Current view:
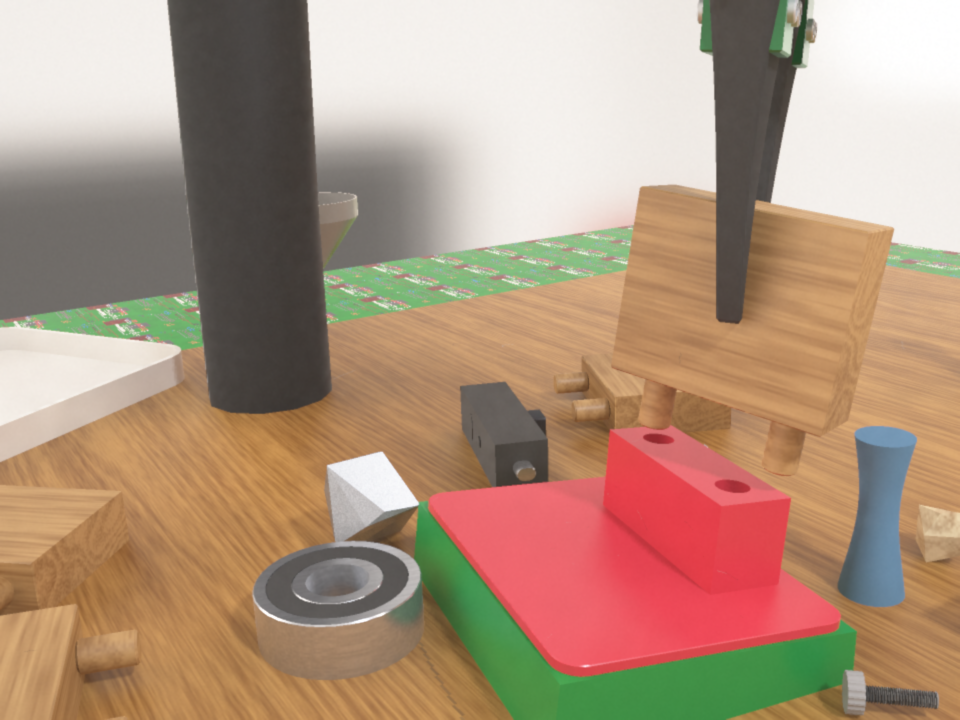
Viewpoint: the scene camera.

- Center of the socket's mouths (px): (693, 461)
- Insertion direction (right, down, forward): [-0.06, 0.96, 0.27]
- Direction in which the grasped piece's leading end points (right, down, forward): [-0.11, 0.95, 0.30]
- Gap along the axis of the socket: 7.0 mm
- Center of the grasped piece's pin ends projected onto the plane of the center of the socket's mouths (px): (710, 471)
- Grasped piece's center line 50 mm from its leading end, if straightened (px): (737, 254)
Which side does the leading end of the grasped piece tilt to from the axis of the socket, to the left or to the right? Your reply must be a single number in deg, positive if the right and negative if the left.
-4
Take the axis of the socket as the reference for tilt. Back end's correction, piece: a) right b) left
b
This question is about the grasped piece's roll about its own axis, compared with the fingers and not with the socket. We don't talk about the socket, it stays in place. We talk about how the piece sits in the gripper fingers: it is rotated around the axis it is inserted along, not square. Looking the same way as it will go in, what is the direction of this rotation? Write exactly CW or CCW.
CW
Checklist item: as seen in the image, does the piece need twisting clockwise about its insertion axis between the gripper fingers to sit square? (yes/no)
No
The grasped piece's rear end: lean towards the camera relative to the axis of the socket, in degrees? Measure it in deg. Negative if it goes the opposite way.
1
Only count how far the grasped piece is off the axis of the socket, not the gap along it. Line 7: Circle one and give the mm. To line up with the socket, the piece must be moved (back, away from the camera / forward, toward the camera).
Back, away from the camera, 6.3 mm
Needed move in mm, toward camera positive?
-6.3 mm
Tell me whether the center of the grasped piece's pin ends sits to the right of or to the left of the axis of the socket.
Right
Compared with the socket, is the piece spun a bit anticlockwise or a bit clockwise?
anticlockwise
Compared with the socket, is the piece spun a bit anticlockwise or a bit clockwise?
anticlockwise
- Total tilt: 4°
